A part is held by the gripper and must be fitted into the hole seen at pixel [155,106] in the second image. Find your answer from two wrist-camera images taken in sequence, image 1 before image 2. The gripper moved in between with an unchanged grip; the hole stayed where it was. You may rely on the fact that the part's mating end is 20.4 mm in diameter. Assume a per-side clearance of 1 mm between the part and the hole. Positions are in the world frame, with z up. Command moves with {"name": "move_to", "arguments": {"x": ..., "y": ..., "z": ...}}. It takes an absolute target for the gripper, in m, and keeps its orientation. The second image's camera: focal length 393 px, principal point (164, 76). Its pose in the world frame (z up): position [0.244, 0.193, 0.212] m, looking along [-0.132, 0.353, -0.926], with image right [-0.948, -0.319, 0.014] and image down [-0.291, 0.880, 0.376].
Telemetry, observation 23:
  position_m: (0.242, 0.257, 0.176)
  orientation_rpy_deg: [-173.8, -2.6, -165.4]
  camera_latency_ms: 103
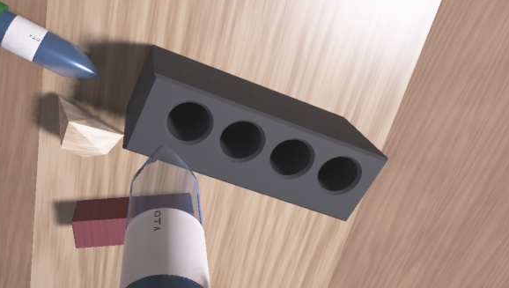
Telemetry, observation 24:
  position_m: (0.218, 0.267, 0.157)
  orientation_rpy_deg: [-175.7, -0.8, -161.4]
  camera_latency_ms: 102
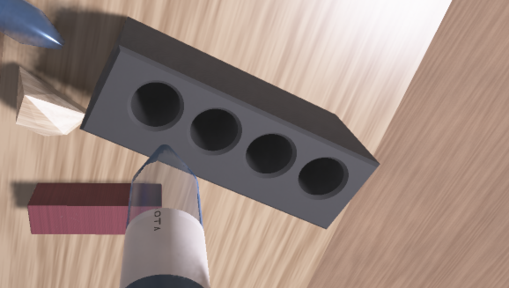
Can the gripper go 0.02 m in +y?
{"name": "move_to", "arguments": {"x": 0.218, "y": 0.287, "z": 0.157}}

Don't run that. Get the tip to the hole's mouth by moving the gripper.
{"name": "move_to", "arguments": {"x": 0.220, "y": 0.273, "z": 0.113}}

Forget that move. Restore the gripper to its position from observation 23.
{"name": "move_to", "arguments": {"x": 0.242, "y": 0.257, "z": 0.176}}
